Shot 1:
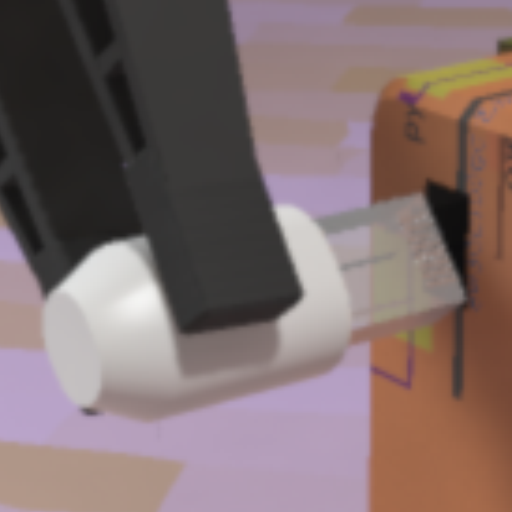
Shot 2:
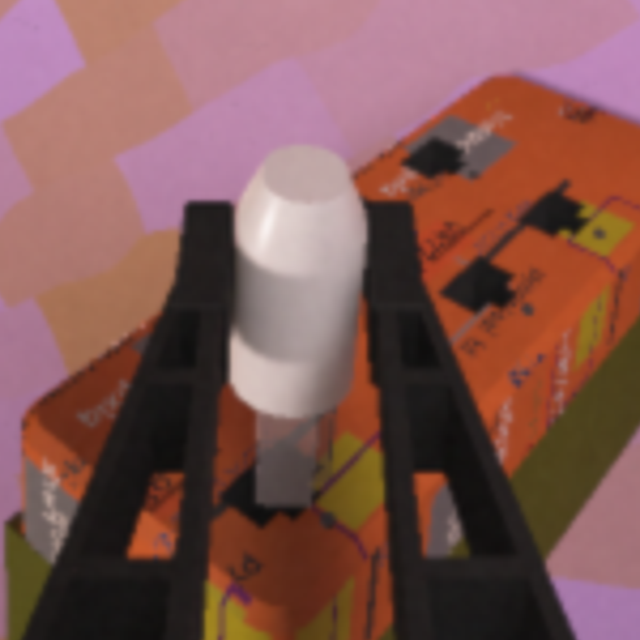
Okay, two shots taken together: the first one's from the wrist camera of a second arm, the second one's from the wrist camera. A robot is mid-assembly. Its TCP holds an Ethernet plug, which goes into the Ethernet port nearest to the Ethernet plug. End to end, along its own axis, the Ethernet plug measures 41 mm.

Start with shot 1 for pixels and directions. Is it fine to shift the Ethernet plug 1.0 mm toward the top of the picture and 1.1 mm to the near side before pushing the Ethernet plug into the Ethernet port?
No. Roll the Ethernet plug 39° clockwise, as seen from its tail end. Then make that move, and slide it straight in.

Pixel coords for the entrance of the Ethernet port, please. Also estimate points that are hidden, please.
(446, 244)

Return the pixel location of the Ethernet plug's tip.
(428, 258)

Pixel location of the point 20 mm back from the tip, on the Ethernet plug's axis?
(261, 300)

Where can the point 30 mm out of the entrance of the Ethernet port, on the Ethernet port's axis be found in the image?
(194, 308)

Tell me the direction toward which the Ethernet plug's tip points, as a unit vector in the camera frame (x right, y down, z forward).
[0.86, -0.25, 0.45]

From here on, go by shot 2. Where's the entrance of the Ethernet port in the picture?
(271, 481)

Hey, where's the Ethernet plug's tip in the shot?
(283, 466)

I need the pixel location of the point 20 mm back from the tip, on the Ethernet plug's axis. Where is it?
(293, 329)

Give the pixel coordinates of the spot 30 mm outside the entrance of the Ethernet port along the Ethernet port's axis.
(283, 271)

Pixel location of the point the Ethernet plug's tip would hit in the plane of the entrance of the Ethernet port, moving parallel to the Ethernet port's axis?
(283, 477)

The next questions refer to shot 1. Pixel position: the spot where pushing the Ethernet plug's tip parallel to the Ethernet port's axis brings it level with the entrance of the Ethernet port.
(442, 255)

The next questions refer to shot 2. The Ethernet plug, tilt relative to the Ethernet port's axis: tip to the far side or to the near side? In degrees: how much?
0°
